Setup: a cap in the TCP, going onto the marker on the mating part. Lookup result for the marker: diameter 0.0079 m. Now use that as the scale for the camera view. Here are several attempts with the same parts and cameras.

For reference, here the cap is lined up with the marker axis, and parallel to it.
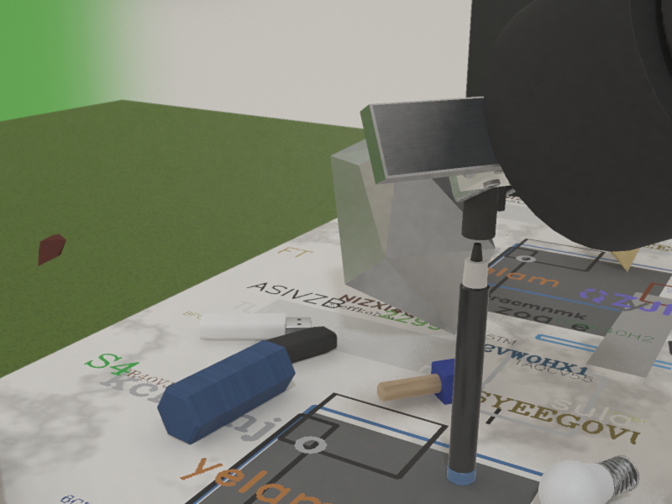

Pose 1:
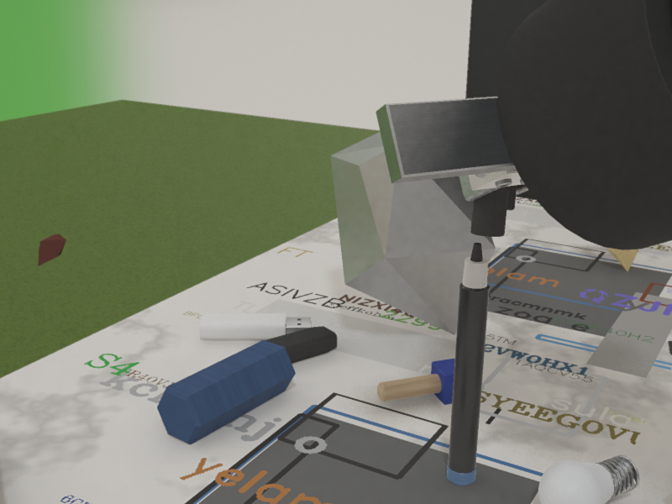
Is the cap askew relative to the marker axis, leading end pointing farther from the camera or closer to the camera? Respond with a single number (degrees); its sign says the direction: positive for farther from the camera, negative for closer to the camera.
-8.7

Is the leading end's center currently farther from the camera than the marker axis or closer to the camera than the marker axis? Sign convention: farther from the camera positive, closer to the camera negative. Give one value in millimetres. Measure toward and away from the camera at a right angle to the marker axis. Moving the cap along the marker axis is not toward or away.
0.7
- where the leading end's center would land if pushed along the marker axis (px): [486, 243]

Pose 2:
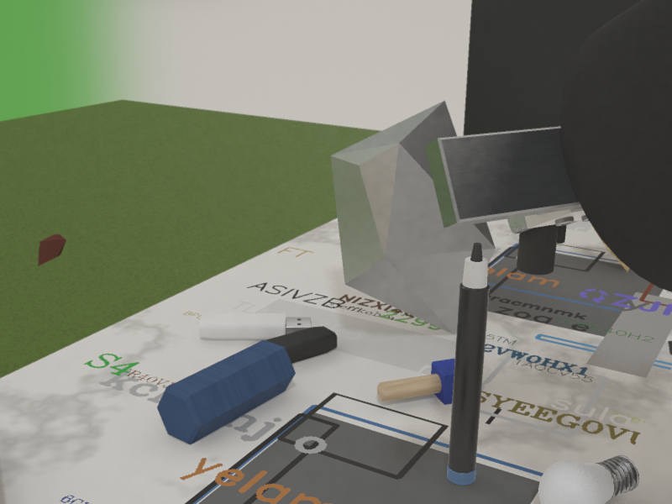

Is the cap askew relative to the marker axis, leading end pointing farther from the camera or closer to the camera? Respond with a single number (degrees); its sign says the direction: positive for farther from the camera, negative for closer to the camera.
-0.3

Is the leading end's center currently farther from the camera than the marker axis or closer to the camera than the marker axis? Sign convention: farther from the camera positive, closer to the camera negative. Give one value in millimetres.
-20.4
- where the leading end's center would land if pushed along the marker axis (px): [534, 269]
